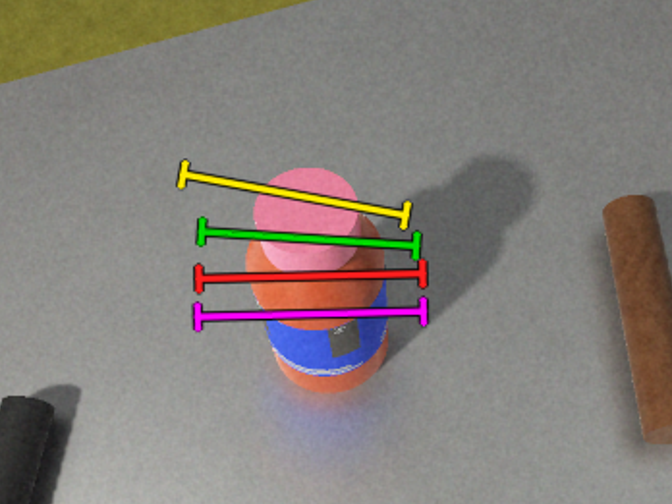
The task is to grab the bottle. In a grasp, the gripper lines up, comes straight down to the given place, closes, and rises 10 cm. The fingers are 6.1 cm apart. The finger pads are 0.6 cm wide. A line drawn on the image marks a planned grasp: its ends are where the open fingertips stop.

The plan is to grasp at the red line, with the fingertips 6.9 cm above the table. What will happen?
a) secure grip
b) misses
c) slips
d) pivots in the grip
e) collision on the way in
c
